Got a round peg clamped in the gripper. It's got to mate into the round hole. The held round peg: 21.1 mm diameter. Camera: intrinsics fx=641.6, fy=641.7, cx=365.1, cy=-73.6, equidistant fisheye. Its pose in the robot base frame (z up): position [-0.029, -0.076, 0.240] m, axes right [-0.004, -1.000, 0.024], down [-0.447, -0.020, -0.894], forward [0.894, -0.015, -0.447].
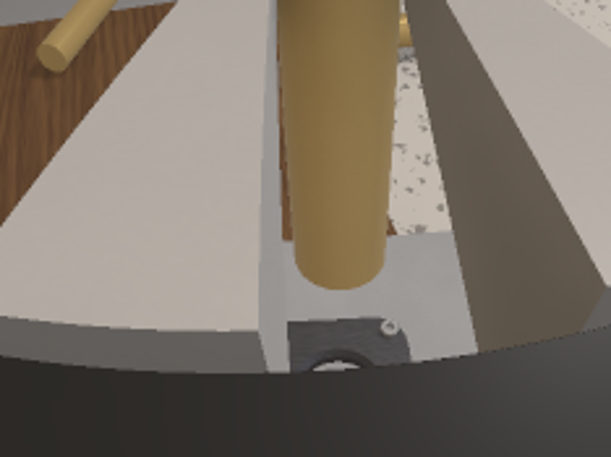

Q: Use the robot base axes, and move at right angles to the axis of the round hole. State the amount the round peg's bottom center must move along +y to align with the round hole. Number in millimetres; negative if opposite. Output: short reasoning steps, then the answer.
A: Move right ≈ -1.0 mm, along [0.03, -1.00, 0.00]
Move to the far side ≈ -4.7 mm, along [1.00, 0.03, 0.00]
y: -1.0 × -1.0 + -4.7 × 0.03 = 0.9 mm
Final answer: 0.9
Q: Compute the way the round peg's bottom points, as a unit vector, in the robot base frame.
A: [-0.05, 0.00, -1.00]
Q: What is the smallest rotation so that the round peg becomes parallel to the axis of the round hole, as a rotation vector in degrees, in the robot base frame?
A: [0, -3, 0]
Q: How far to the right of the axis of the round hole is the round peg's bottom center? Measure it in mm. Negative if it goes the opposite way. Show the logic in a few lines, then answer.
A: Bottom at (339, 254), round hole at (338, 386)
Gap along the axis ≈ 72.0 mm
Pushed straight in, it lands at (340, 373)
Its miss has a component of 3.1 px right
Scale that way ≈ 3.2 px/mm
Offset = 3.1 / 3.2 = 1.0 mm
Final answer: 1.0
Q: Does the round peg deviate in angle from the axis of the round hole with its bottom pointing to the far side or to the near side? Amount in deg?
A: near side, 3°
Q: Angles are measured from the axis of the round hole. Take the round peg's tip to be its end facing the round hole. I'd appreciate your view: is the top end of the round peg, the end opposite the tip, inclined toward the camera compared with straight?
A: No
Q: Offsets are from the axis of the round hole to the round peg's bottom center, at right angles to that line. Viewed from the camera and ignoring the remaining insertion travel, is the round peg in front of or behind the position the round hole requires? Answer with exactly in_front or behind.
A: behind
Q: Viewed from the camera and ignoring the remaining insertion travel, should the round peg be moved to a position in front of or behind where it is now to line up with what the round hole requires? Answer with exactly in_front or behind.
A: in_front
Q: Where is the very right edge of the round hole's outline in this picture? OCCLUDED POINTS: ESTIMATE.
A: (376, 385)
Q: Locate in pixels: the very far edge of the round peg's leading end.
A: (339, 221)
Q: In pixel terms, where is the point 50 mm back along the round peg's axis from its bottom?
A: (338, 89)
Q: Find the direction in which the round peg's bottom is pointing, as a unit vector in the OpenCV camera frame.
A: [-0.02, 0.92, 0.40]
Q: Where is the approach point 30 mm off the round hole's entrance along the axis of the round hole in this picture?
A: (337, 347)
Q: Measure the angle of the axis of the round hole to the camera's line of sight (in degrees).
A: 22°
